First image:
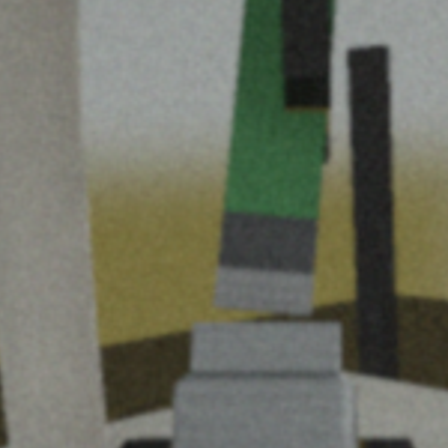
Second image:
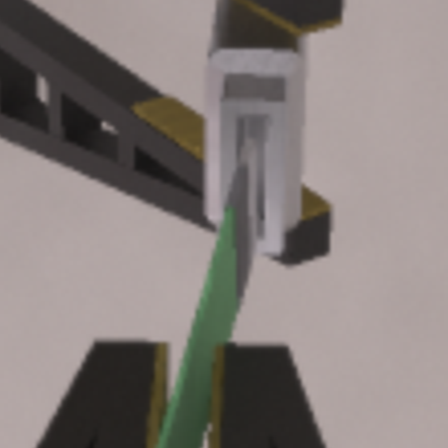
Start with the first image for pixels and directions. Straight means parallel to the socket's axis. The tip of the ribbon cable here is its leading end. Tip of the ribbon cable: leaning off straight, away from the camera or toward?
Away
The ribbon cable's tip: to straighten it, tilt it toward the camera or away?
Toward, by 6°.
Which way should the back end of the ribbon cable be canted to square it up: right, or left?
It should be canted left.
